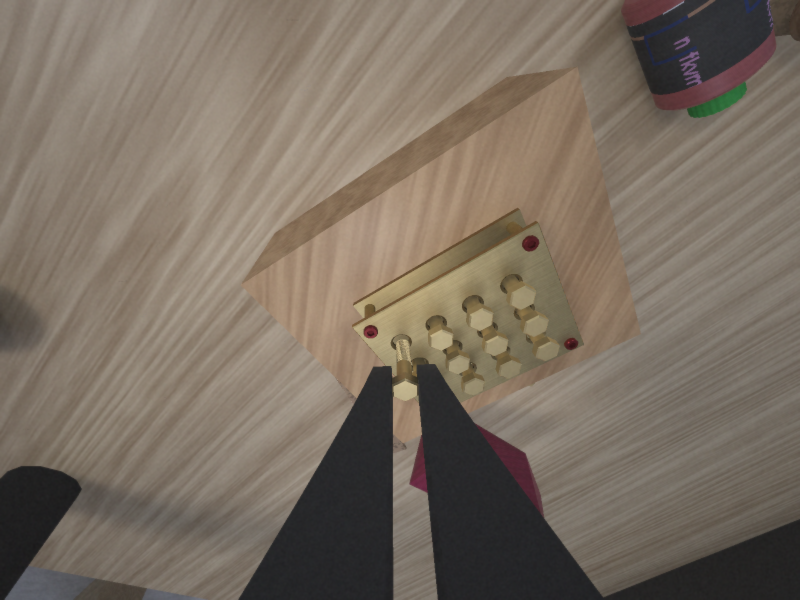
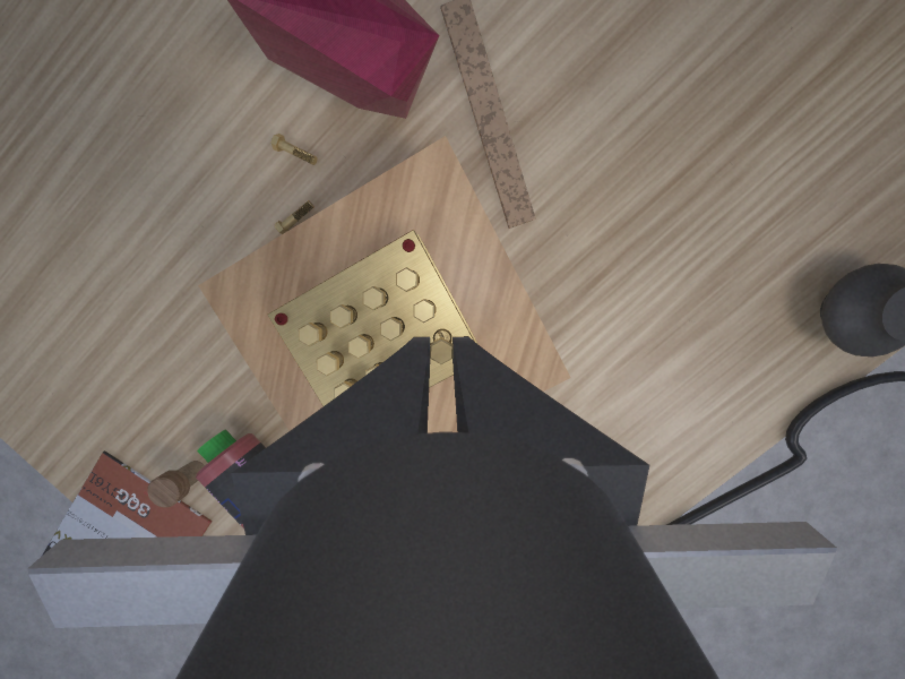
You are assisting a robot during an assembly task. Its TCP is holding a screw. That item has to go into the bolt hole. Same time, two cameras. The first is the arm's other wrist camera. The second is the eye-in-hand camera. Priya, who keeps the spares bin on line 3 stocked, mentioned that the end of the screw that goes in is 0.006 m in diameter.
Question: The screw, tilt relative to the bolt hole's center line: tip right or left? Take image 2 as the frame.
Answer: left

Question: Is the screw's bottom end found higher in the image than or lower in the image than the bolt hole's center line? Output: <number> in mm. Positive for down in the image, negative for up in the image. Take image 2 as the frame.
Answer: -0.5

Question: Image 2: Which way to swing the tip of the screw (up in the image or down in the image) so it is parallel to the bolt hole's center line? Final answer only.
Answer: down

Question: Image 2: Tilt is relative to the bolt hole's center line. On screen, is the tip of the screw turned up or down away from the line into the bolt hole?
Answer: up

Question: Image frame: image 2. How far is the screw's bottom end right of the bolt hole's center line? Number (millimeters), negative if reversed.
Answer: -0.6

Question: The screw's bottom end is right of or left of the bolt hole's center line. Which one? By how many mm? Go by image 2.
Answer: 0.6 mm left
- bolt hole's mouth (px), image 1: (401, 342)
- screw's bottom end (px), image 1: (402, 344)
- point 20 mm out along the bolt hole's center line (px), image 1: (406, 375)
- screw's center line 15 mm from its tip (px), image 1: (404, 366)
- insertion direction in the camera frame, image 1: [-0.09, -0.52, 0.85]
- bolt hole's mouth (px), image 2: (442, 338)
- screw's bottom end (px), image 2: (441, 337)
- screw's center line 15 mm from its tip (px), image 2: (441, 344)
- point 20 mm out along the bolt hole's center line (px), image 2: (439, 345)
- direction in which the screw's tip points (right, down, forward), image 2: [-0.03, -0.22, 0.98]
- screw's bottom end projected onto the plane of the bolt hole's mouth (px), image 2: (441, 337)
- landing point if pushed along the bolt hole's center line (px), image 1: (402, 343)

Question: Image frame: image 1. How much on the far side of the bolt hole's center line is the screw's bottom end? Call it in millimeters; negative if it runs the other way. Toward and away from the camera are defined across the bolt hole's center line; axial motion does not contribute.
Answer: 0.6
